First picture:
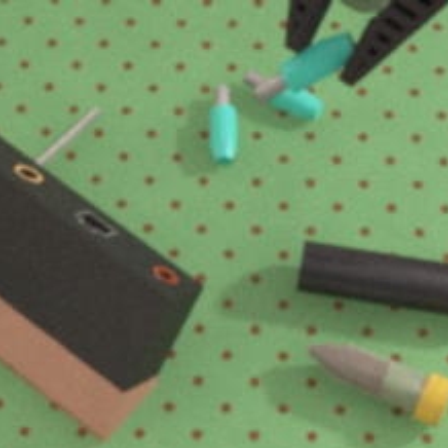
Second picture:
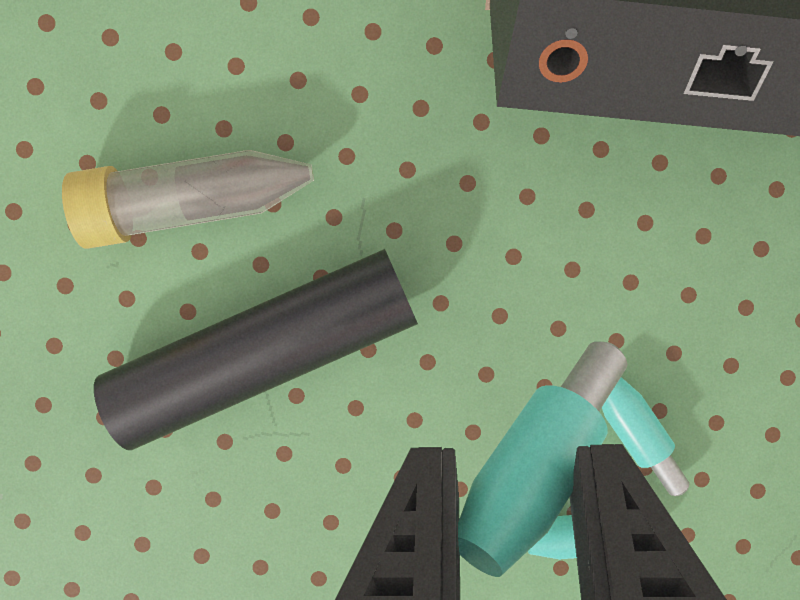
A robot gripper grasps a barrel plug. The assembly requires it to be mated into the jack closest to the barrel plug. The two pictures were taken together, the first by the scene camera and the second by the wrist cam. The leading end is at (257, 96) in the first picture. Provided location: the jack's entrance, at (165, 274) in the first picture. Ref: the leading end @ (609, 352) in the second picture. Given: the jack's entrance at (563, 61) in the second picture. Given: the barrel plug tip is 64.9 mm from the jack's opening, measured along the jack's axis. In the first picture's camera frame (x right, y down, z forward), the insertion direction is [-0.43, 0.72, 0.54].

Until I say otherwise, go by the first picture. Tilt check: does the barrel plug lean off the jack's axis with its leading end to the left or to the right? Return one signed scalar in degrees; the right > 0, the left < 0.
-33
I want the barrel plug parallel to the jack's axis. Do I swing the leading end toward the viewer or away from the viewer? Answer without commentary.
toward
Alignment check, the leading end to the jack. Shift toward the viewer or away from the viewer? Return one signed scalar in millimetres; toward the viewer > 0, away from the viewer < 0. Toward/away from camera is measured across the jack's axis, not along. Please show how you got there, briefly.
The first picture: leading end at (257, 96), jack at (165, 274)
The second picture: leading end at (609, 352), jack at (563, 61)
Let g be the gap along the axis, d the offset away from the first picture's camera, and s the offset to the right in the first picture
s ≈ 0.5 mm
In the first picture it looks 59.7 mm out along the axis: 0.91 g + 0.41 d = 59.7
In the second picture it looks 36.7 mm out along the axis: 0.55 g + 0.84 d - 0.03 s = 36.7
Solving: g = 65.1 mm, d = 1.1 mm
Answer: 1.1
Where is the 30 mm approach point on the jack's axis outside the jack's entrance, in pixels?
(204, 196)
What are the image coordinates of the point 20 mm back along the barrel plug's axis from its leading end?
(315, 63)
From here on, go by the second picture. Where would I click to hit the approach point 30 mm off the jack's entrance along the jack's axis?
(581, 168)
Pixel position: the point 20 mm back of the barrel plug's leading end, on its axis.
(533, 470)
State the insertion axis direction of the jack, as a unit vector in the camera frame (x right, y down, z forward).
[0.04, -0.76, 0.65]
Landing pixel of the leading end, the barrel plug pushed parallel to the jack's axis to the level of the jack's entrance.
(561, 68)
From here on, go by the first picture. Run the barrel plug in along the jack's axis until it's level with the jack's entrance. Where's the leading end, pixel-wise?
(168, 274)
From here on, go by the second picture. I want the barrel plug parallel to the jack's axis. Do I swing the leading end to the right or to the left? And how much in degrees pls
left, 32°
